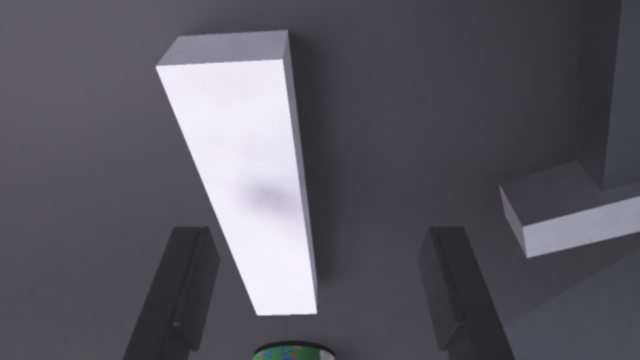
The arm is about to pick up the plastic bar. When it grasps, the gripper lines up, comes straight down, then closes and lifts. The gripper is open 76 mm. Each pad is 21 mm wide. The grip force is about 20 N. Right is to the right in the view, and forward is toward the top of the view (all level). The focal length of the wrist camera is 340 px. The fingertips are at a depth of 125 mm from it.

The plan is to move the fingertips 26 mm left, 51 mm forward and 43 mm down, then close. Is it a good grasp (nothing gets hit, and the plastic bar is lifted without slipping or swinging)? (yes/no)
yes

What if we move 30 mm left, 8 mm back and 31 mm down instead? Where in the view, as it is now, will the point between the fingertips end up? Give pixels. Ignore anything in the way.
(250, 196)

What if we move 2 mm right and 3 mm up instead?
(323, 250)

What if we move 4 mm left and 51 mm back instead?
(310, 306)

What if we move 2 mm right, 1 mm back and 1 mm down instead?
(325, 243)
